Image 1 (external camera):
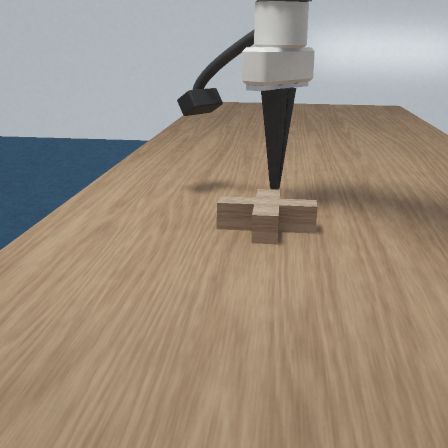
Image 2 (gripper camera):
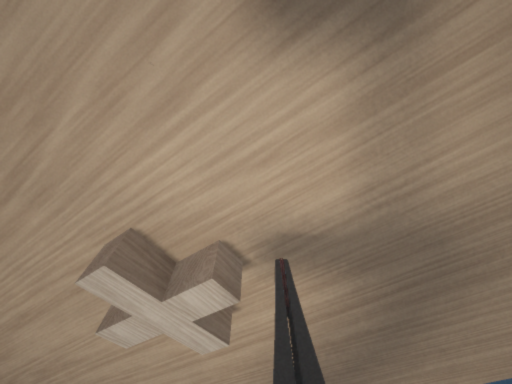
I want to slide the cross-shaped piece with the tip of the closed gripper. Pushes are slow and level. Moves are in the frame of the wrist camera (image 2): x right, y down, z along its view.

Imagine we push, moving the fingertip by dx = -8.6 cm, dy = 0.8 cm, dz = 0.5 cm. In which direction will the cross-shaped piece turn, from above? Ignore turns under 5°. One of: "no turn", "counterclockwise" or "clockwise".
counterclockwise
